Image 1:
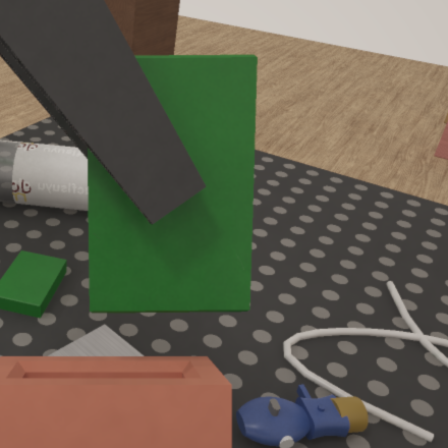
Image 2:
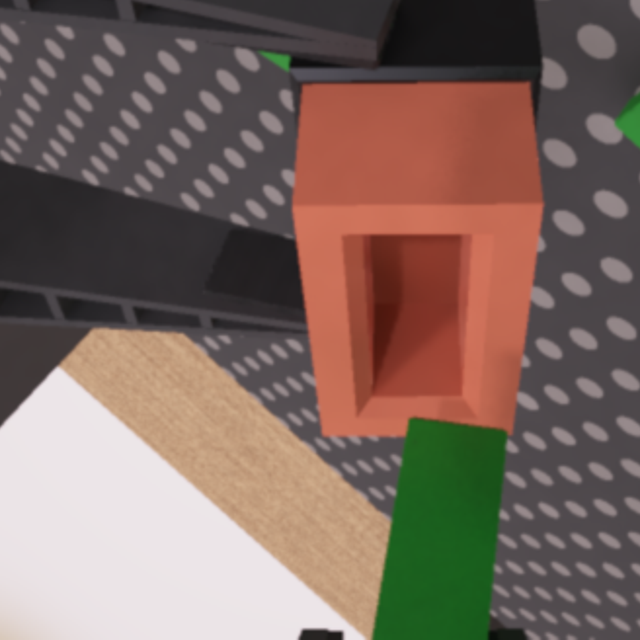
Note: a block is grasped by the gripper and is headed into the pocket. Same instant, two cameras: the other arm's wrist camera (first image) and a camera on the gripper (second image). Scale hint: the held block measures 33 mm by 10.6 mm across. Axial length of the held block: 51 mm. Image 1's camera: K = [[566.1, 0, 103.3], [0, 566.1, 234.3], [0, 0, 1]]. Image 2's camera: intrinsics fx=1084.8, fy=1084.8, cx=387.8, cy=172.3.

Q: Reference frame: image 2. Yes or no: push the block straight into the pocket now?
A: No. Tilt the block's back end 9° right, pivoting on its tip. Shift the block 4 mm left and 14 mm toward the camera. Then guide it straight in.
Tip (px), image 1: (166, 306)
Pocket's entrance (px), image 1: (103, 369)
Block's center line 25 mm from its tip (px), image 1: (167, 189)
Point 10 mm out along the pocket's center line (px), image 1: (103, 320)
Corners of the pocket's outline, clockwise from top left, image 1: (25, 362), (181, 362), (190, 375), (17, 375)
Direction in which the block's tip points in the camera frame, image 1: [0.01, 0.99, 0.15]
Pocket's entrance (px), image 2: (417, 336)
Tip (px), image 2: (454, 490)
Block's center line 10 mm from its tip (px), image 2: (443, 574)
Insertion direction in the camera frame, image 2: [0.01, -0.75, 0.67]
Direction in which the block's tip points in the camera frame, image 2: [0.16, -0.73, 0.66]
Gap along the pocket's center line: 12 mm
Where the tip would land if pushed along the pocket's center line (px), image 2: (451, 396)
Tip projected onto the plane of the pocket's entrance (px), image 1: (166, 364)
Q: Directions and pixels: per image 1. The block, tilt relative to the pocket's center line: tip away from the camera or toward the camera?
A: Away
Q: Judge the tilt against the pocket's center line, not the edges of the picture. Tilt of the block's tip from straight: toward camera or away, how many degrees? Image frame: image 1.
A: Away, 9°
